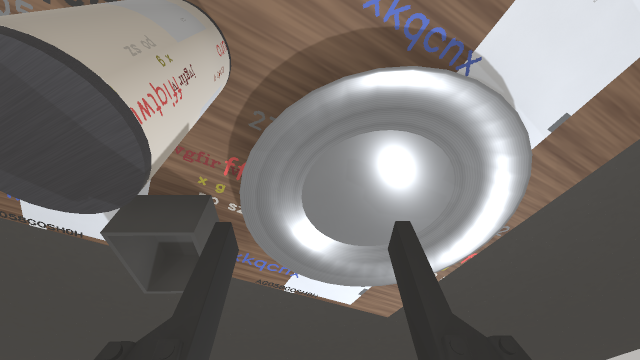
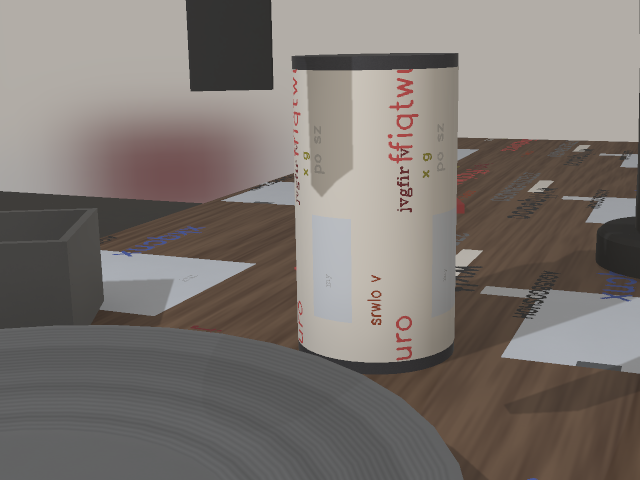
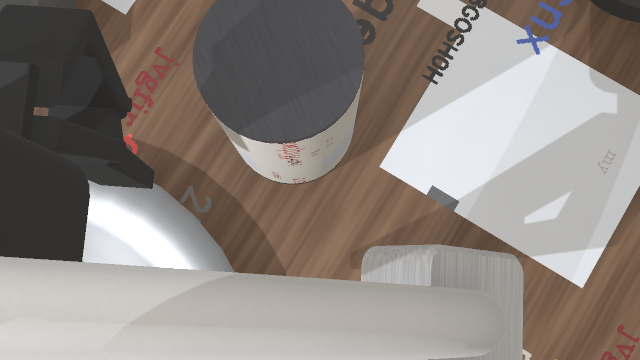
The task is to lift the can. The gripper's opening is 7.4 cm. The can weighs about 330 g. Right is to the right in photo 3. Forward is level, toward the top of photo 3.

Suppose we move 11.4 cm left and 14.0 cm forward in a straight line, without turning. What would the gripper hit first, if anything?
Nothing
